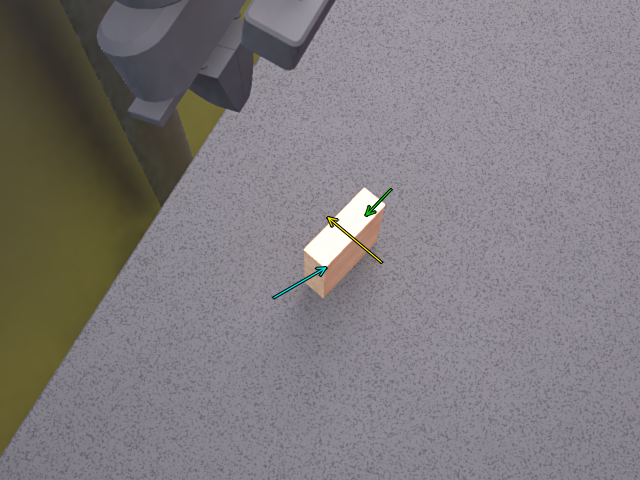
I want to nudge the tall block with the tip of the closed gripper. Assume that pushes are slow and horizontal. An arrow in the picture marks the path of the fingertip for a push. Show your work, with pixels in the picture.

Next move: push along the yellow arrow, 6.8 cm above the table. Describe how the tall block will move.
Center of mass: [342, 245]
Path: [381, 262] to [328, 217]
The push is 6.8 cm up, and the edge of the base is 1.0 cm past the center of mass.
Tipping takes table friction over about 0.1, and most tables have more.
Answer: It starts to tip over.
